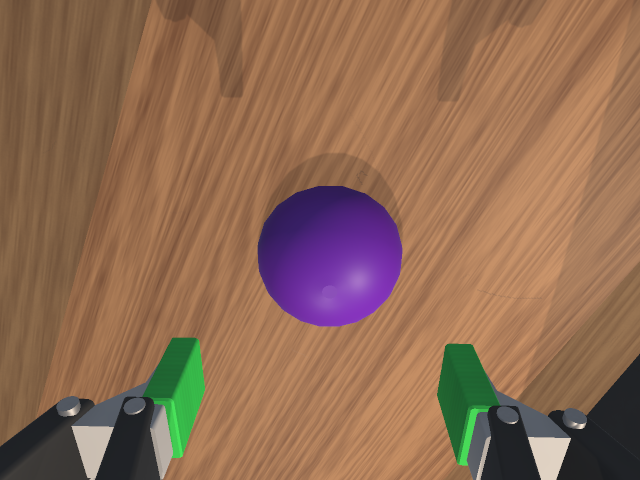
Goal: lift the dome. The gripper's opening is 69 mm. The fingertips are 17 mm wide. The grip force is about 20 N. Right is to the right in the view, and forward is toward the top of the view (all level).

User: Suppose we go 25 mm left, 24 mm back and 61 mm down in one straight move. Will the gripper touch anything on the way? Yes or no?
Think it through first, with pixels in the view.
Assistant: Path of the gripper's tip: [321, 367] to [265, 313]
Height above the table: 72 mm to 11 mm
After 52 mm, a finger hits the dome at [364, 305].
Answer: Yes
